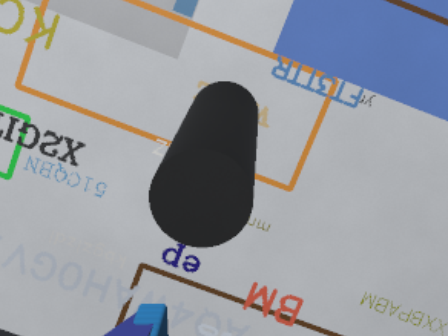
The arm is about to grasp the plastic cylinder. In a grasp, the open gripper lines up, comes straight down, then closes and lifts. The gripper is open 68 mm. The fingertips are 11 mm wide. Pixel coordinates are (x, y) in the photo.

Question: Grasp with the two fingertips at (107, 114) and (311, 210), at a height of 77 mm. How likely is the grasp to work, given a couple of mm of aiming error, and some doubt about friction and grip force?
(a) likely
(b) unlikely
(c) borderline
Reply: a
